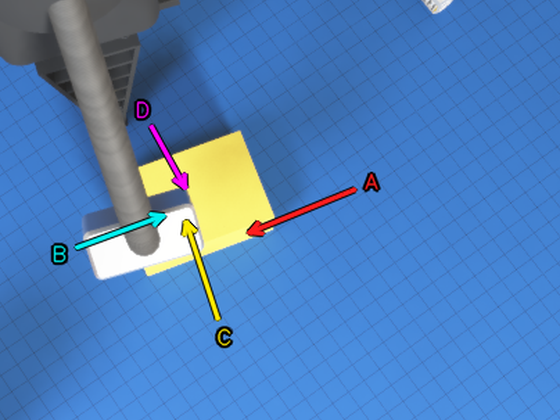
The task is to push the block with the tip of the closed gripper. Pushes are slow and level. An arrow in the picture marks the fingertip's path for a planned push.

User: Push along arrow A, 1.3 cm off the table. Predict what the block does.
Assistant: It slides, and turns clockwise by about 15° (seen from above).
